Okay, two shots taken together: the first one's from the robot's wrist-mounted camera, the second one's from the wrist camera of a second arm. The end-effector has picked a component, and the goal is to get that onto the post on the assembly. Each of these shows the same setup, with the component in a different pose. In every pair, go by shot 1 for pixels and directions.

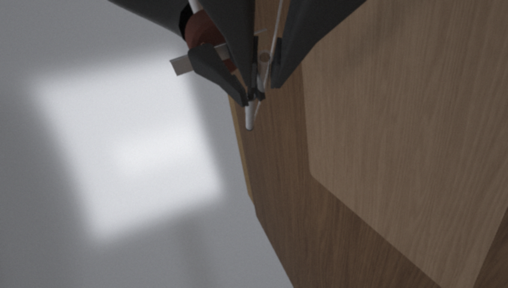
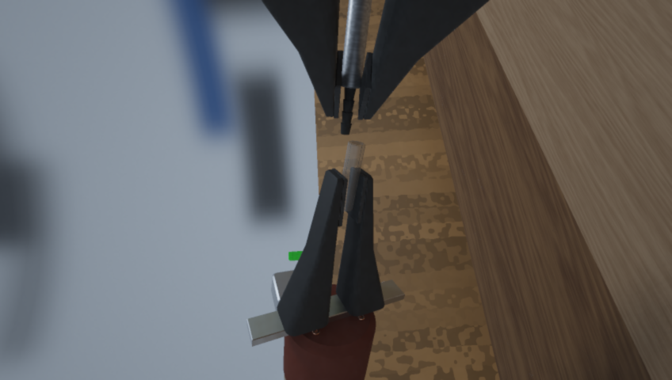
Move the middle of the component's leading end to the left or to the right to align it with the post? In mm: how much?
10 mm left
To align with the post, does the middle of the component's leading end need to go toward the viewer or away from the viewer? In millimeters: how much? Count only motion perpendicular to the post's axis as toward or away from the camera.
3 mm away
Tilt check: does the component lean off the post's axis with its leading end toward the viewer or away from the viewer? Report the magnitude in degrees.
1 degree away
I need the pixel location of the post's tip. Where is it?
[251, 85]
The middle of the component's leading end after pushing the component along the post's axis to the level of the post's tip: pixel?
[263, 89]
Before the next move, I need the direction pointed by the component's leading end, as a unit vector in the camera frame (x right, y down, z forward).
[0.03, 0.16, 0.99]

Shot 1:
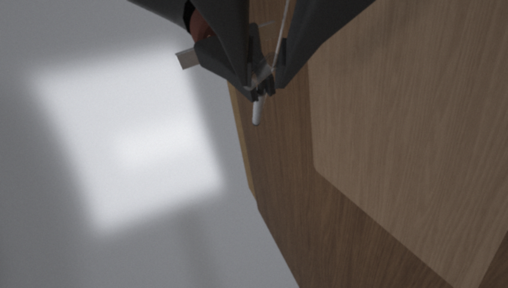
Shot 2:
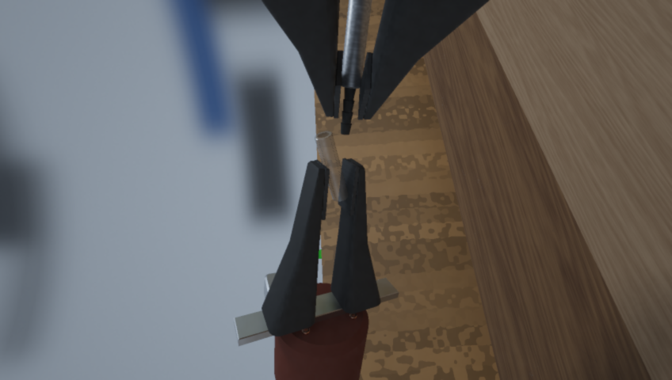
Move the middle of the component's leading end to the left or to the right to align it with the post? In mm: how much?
10 mm right
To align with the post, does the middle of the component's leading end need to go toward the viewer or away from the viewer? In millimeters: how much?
5 mm away
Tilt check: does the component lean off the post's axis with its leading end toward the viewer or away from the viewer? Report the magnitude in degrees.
0 degrees
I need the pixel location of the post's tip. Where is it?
[262, 79]
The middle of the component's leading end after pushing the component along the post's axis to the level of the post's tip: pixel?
[248, 85]
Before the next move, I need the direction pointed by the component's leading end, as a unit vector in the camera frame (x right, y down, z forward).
[-0.39, 0.11, 0.92]
